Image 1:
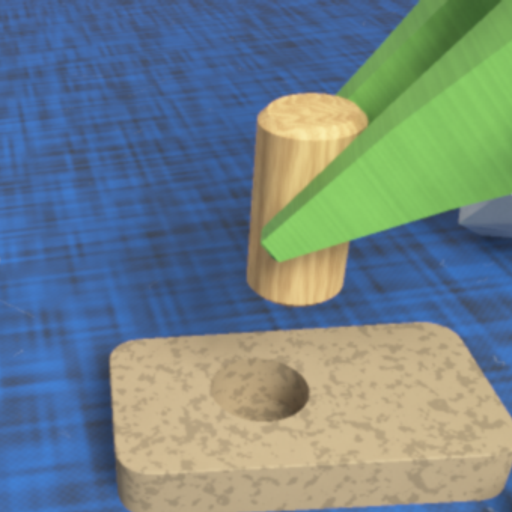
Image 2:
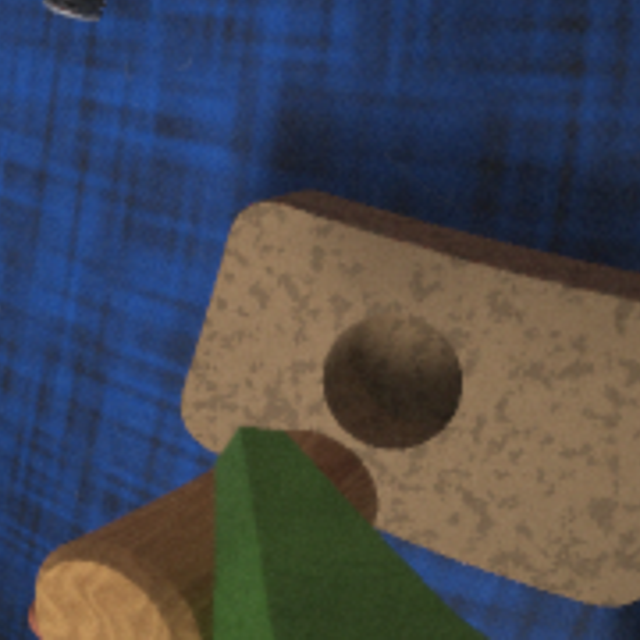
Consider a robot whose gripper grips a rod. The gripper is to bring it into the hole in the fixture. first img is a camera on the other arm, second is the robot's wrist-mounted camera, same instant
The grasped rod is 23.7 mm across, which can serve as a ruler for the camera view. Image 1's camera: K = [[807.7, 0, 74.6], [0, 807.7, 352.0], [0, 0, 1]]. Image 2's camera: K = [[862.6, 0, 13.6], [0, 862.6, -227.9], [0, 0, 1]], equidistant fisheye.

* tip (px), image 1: [293, 284]
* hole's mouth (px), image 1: [259, 388]
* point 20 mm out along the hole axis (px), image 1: [264, 332]
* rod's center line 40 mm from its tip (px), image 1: [309, 135]
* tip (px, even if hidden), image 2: [310, 493]
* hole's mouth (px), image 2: [390, 383]
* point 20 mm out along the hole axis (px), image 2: [342, 419]
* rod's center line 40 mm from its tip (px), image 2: [136, 612]
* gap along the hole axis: 3.80 cm
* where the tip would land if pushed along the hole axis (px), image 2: [408, 411]
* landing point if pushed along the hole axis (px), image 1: [281, 397]
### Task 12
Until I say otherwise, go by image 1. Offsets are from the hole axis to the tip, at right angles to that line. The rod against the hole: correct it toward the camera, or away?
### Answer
away
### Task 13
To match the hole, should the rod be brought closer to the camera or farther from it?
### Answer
Farther
